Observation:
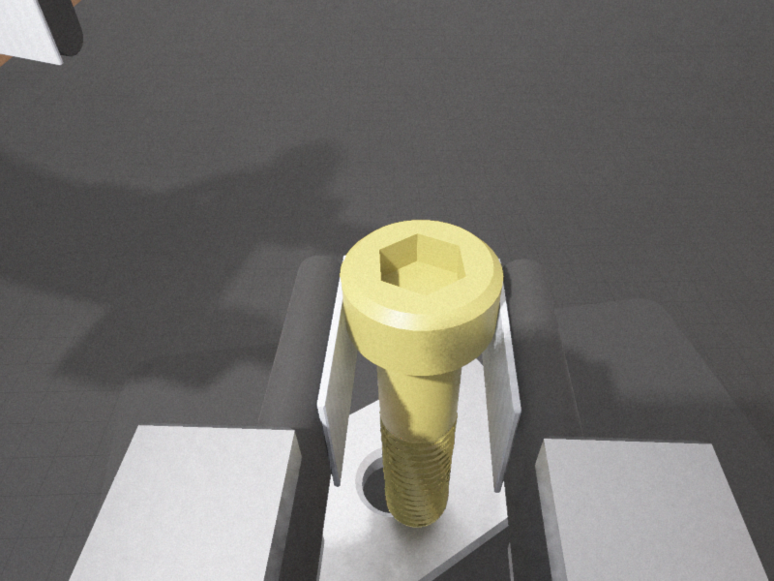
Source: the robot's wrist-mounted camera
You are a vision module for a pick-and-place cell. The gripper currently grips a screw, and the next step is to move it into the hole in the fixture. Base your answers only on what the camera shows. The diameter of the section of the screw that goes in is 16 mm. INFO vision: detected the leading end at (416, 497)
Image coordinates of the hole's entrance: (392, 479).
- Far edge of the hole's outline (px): (395, 451)
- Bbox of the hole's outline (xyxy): [362, 451, 424, 510]
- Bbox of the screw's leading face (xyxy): [387, 470, 445, 526]
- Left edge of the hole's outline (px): (362, 477)
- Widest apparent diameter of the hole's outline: 62 px
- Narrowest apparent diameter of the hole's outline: 58 px
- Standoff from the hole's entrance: 4.7 mm
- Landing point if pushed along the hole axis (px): (415, 505)
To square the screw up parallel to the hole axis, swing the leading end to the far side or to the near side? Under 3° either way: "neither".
neither
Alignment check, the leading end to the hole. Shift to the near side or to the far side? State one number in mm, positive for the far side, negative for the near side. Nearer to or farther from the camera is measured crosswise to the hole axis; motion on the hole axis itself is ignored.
6.6
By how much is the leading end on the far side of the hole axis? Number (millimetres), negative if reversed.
-6.6
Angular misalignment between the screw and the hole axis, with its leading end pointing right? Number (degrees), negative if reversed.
2
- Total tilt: 2°
